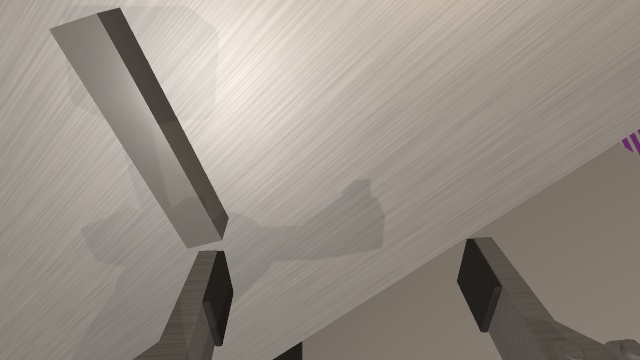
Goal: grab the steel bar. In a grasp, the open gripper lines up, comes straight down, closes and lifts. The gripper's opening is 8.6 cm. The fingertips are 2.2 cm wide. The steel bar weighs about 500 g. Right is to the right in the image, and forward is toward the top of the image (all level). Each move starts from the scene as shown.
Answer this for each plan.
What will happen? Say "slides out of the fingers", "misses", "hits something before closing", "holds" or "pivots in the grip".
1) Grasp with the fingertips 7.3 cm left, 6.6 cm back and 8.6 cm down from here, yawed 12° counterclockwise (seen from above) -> misses
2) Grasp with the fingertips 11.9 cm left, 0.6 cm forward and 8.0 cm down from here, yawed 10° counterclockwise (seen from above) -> holds
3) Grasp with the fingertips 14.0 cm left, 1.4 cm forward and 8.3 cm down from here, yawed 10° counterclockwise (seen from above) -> hits something before closing
